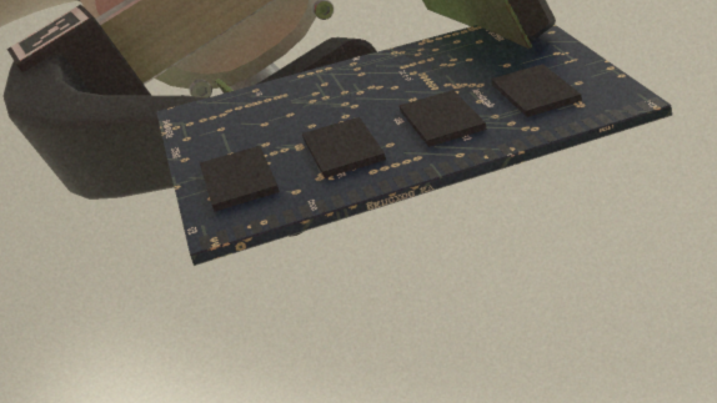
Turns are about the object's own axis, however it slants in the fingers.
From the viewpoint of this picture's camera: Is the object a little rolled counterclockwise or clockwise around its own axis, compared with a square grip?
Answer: Clockwise
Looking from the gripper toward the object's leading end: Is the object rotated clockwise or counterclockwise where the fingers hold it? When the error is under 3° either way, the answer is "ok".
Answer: Counterclockwise
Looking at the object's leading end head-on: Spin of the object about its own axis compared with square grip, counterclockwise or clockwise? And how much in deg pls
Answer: 17° clockwise
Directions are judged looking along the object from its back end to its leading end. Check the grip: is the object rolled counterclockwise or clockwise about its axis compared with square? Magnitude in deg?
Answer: 17° counterclockwise
